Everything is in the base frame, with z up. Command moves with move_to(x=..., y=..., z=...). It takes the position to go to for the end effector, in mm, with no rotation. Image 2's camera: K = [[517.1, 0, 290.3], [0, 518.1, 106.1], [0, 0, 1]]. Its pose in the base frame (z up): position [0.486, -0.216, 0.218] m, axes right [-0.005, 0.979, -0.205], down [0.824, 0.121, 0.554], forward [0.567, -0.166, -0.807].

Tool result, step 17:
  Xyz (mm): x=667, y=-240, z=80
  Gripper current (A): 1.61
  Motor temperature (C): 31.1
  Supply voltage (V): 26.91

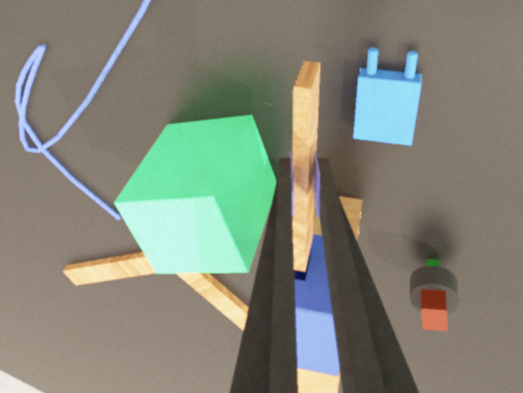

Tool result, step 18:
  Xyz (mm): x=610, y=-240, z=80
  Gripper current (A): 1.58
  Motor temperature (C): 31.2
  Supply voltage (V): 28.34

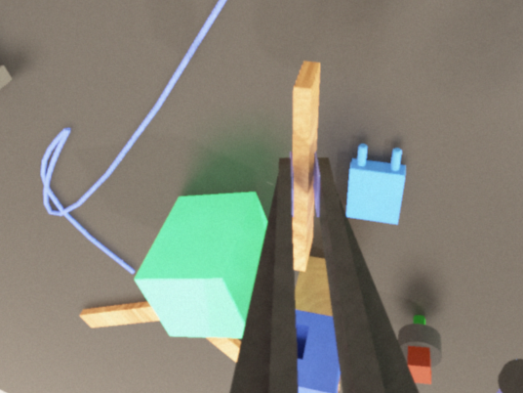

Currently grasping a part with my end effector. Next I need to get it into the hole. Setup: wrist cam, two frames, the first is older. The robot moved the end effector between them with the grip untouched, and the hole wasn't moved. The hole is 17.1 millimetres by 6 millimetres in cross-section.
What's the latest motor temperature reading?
31.2 C

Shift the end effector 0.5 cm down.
move_to(x=610, y=-240, z=75)
